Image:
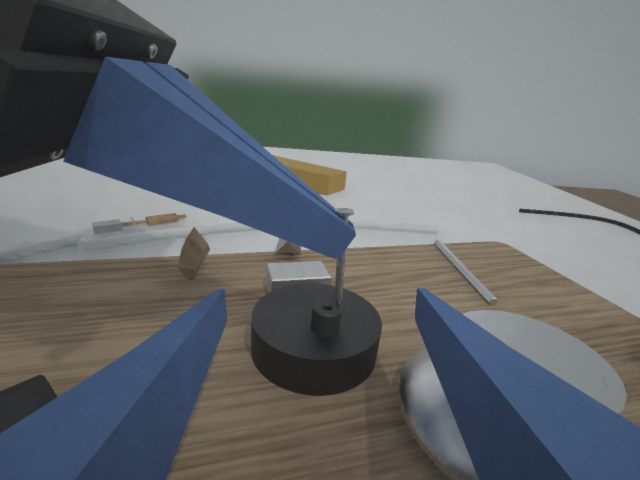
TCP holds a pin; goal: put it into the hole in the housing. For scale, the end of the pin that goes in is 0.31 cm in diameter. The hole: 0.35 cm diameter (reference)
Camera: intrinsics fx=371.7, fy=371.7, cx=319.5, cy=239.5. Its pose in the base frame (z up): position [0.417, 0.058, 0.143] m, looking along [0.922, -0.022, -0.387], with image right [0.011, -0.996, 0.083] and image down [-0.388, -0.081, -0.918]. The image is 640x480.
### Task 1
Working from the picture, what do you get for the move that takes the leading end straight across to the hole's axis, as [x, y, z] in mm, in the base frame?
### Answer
[0.0, 3.9, 0.0]
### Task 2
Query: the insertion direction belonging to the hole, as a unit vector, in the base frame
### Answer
[0.00, 0.00, -1.00]
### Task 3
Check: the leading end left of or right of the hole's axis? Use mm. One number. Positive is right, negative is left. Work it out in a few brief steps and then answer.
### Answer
Leading end at (337, 307), hole at (327, 307)
Gap along the axis ≈ 0.2 mm
Pushed straight in, it lands at (337, 307)
Its miss has a component of 10.1 px right
Scale that way ≈ 2.58 px/mm
Offset = 10.1 / 2.58 = 3.9 mm
=> +3.9
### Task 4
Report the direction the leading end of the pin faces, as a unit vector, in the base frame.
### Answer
[-0.04, -0.04, -1.00]
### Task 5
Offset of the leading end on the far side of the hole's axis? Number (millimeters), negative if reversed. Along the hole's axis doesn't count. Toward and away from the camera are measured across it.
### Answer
+0.4
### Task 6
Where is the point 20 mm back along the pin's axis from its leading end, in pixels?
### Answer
(340, 260)
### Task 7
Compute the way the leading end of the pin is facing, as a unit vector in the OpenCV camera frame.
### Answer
[-0.04, 0.94, 0.35]
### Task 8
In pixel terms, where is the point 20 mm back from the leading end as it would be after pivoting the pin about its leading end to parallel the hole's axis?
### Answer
(343, 261)
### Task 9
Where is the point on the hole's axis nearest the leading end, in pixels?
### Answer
(327, 306)
